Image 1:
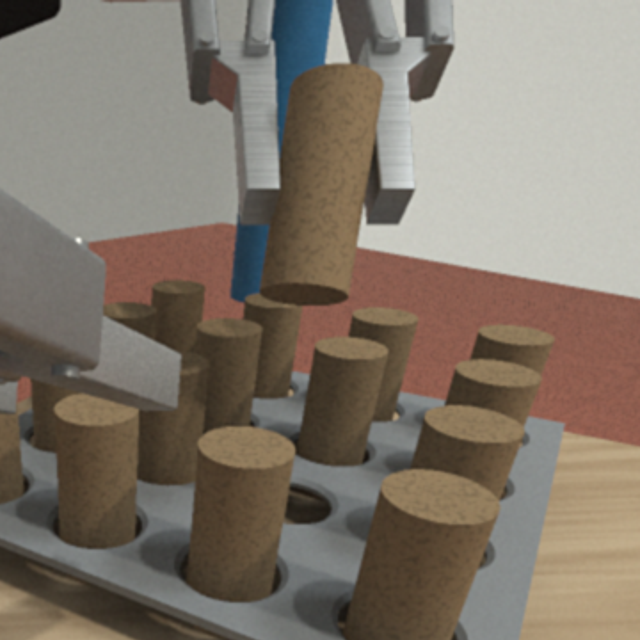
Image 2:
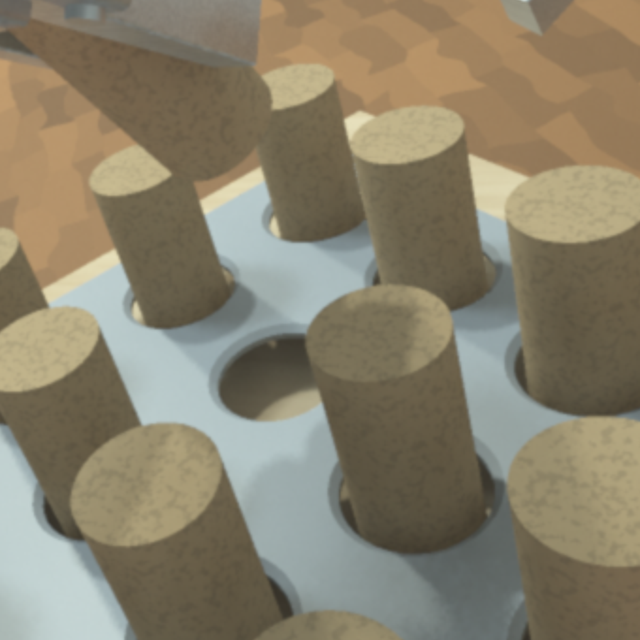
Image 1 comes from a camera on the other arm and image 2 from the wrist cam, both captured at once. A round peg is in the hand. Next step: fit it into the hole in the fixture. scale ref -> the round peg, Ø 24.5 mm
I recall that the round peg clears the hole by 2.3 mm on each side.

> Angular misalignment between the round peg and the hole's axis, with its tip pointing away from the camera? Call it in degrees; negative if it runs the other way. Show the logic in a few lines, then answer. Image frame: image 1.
If it were straight, the round peg would be seen about 76° from end-on
It's seen about 104° from end-on
Its upper end leans 104 - 76 = 28° away from the camera, so its tip points toward the camera
Final answer: -28

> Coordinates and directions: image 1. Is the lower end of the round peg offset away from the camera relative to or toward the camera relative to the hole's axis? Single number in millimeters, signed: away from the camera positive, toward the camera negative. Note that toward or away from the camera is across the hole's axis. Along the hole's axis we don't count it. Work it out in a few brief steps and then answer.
Image 1: tip at [303, 295], hole at [287, 498]
Image 2: tip at [215, 124], hole at [277, 370]
Let g be the gap along the axis, d the offset away from image 1's camera, and s the offset to the right in image 1
s ≈ -5.5 mm
In image 1 it looks 57.7 mm out along the axis: 0.87 g + 0.49 d + 0.01 s = 57.7
In image 2 it looks 46.7 mm out along the axis: 0.76 g - 0.41 d + 0.51 s = 46.7
Solving: g = 65.7 mm, d = 1.1 mm
Final answer: 1.1
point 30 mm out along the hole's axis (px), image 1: [302, 415]
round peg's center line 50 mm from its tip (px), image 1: [332, 109]
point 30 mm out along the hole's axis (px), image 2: [244, 266]
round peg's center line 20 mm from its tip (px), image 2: [153, 63]
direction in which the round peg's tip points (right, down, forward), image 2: [0.57, 0.45, 0.69]
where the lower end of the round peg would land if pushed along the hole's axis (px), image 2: [293, 380]
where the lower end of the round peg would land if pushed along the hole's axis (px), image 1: [271, 494]
